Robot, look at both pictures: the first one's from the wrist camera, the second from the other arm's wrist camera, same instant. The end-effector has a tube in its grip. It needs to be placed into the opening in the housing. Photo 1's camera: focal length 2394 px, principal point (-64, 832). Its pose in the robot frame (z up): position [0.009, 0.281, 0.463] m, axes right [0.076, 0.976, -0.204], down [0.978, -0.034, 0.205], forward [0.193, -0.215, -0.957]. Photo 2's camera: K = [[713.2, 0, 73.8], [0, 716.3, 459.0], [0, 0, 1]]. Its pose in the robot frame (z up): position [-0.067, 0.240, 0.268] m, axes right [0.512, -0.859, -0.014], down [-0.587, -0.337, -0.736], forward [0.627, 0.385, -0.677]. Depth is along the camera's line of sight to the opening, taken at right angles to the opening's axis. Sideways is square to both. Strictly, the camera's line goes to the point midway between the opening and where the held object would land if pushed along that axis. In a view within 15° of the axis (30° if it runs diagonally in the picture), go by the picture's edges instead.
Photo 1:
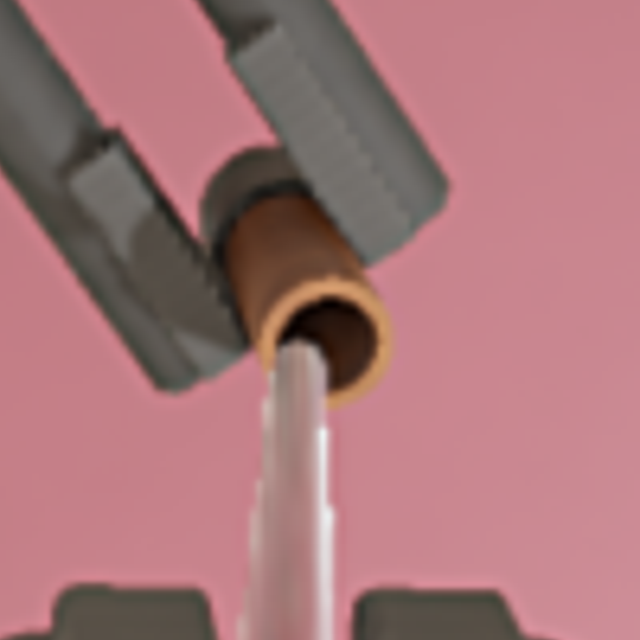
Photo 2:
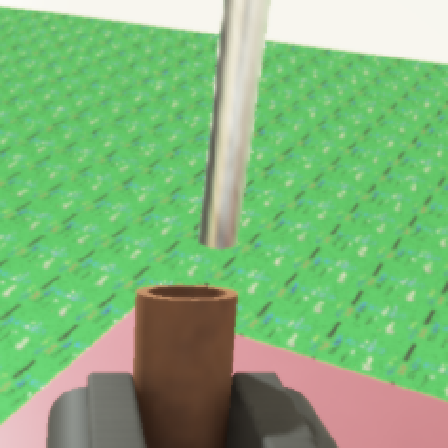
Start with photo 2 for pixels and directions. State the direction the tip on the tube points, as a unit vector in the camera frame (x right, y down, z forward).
[0.00, 0.81, 0.58]

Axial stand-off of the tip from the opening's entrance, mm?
6.4 mm

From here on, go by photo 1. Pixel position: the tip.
(296, 368)

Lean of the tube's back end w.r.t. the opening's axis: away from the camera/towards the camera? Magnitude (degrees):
13.8° towards

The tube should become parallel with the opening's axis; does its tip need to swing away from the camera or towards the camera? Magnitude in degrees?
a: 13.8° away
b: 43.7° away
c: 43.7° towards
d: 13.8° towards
d

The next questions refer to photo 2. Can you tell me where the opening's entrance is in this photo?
(186, 291)

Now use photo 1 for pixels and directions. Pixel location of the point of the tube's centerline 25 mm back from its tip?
(295, 406)

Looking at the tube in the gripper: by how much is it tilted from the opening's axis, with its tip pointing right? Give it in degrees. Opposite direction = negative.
2.7

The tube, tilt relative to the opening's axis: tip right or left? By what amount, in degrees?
2.7° right

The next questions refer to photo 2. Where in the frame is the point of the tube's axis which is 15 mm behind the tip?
(233, 107)

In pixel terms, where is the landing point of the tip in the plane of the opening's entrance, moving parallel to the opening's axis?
(214, 294)

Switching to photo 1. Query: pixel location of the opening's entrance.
(327, 345)

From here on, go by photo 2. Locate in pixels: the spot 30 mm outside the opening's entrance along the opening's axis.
(202, 23)

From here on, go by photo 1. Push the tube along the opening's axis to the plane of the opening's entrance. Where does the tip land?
(287, 347)

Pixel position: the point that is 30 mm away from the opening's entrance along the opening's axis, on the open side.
(376, 455)

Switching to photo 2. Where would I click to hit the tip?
(217, 241)

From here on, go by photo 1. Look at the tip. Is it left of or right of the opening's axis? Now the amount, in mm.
3.5 mm left

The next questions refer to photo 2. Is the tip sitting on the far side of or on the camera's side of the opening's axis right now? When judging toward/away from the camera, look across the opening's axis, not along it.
Camera's side
